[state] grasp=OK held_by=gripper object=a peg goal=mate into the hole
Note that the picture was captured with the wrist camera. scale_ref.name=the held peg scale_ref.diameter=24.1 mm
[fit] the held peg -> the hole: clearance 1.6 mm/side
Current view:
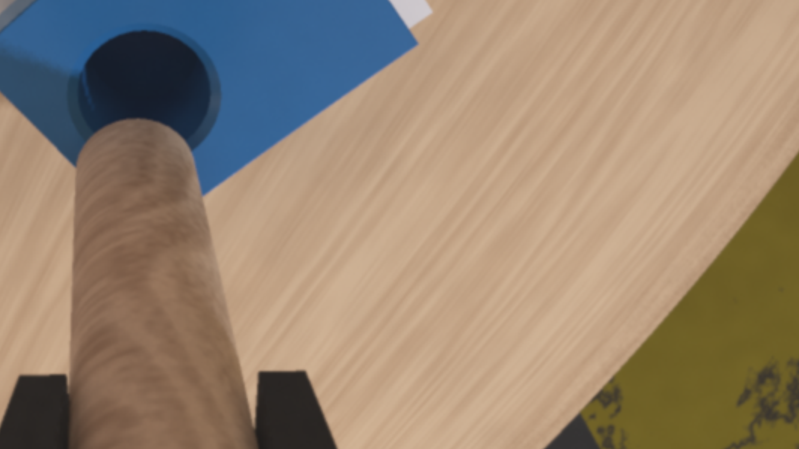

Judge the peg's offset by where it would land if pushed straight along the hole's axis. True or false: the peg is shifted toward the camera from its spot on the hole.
False
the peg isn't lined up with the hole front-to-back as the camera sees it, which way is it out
back, away from the camera
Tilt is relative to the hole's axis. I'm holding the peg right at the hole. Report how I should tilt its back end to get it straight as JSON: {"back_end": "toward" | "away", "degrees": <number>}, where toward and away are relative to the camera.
{"back_end": "toward", "degrees": 3}
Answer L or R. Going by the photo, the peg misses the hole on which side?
L
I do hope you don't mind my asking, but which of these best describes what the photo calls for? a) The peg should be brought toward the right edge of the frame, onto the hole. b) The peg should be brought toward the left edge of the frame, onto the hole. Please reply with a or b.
a
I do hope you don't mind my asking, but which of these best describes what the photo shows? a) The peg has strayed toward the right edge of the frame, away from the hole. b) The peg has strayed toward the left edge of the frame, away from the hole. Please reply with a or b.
b
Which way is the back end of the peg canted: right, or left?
It's canted right.
